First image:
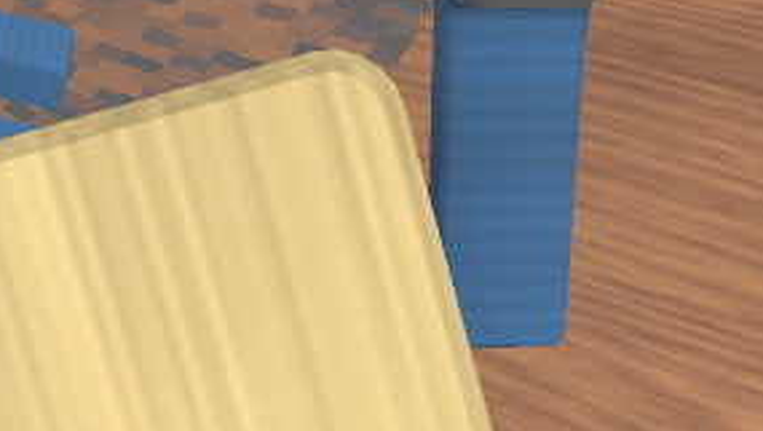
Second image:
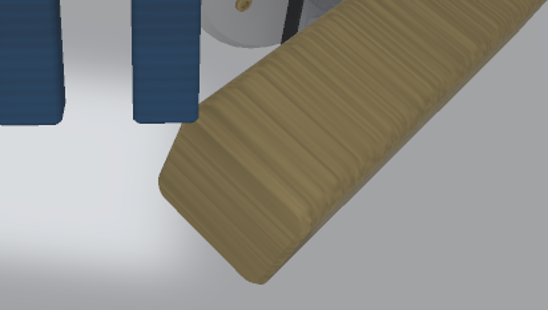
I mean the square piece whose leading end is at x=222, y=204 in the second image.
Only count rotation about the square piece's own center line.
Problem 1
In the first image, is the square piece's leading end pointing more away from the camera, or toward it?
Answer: Away
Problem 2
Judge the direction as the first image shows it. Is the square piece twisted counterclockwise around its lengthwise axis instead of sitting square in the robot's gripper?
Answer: Yes
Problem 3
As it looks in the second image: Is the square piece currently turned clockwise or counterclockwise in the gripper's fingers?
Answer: Clockwise
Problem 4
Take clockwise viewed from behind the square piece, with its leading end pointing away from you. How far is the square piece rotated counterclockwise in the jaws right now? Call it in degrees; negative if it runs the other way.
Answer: 15
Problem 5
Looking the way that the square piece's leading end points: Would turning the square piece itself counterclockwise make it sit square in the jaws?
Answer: No
